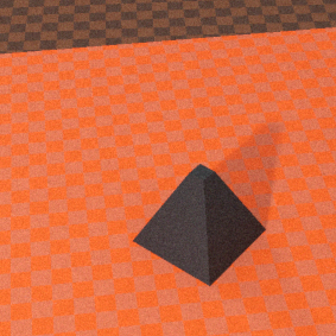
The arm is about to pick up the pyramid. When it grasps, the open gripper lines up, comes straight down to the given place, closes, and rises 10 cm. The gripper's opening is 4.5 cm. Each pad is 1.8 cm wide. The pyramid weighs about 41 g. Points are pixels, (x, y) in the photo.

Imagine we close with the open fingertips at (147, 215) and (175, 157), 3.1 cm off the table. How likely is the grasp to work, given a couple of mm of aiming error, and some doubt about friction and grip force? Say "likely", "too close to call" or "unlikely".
unlikely
